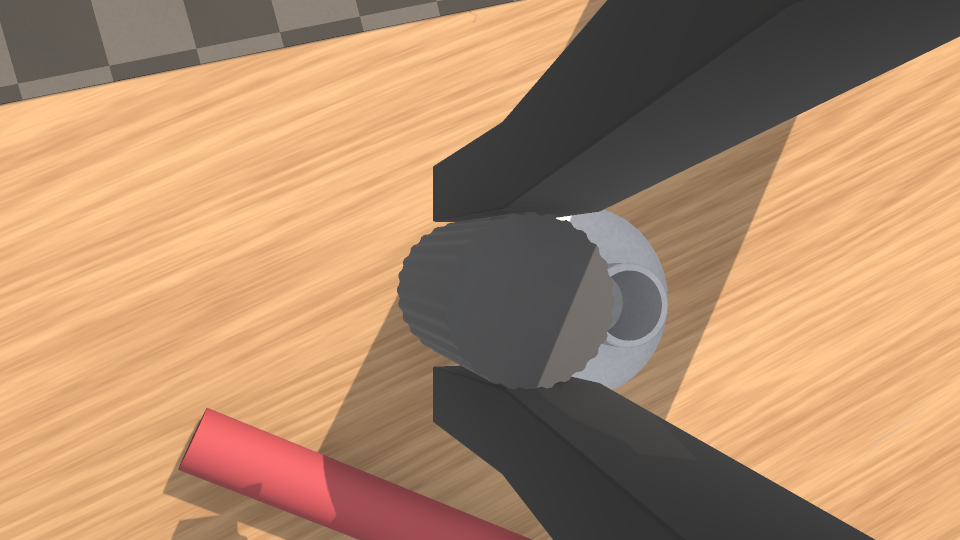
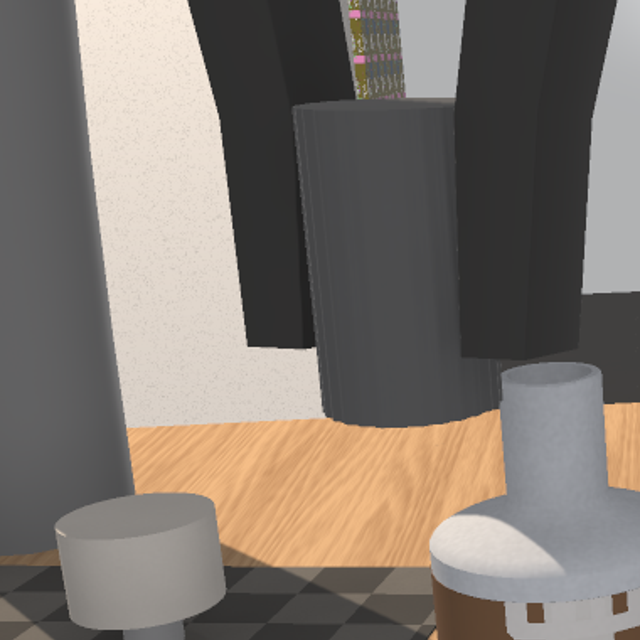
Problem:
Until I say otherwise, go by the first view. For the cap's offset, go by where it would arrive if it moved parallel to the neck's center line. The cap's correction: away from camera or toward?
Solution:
Away from the camera.
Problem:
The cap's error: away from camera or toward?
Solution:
Toward the camera.
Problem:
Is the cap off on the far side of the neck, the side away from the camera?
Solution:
No
